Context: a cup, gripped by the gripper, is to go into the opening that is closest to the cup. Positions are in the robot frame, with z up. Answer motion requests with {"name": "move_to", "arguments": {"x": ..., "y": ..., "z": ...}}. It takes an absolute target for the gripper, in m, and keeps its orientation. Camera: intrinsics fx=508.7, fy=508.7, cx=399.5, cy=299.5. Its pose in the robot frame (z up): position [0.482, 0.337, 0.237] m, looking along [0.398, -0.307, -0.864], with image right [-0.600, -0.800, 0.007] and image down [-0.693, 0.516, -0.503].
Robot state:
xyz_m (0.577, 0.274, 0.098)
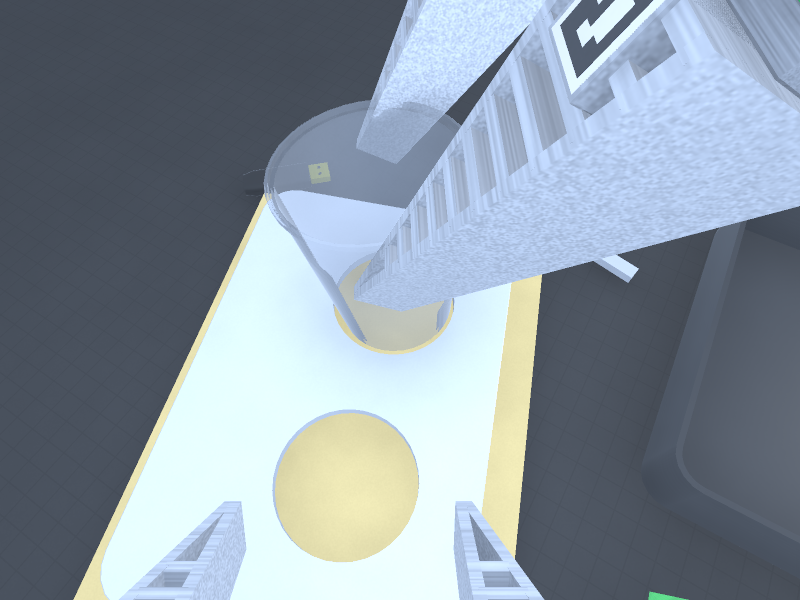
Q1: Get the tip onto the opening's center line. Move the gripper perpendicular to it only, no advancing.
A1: {"name": "move_to", "arguments": {"x": 0.582, "y": 0.272, "z": 0.098}}
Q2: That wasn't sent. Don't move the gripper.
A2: {"name": "move_to", "arguments": {"x": 0.577, "y": 0.274, "z": 0.098}}
